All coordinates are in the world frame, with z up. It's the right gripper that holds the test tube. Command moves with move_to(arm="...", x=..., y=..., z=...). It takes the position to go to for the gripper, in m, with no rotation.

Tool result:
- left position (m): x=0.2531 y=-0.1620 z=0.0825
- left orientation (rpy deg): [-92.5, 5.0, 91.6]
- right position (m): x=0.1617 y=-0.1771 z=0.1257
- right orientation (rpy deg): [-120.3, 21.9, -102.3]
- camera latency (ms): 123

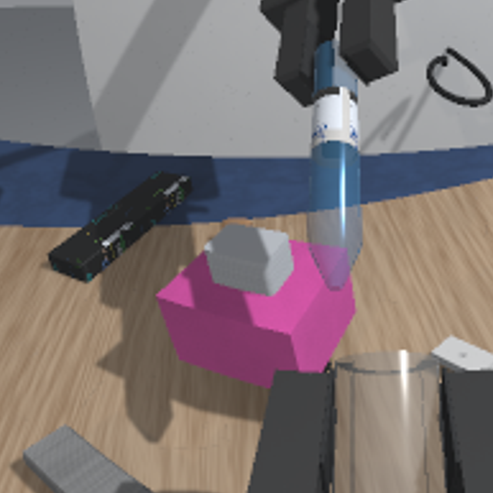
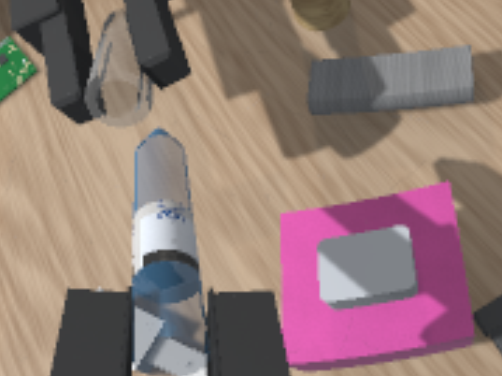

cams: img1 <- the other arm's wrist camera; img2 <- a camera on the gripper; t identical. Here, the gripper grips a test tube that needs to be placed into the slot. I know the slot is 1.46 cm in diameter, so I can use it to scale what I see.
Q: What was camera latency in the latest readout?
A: 123 ms
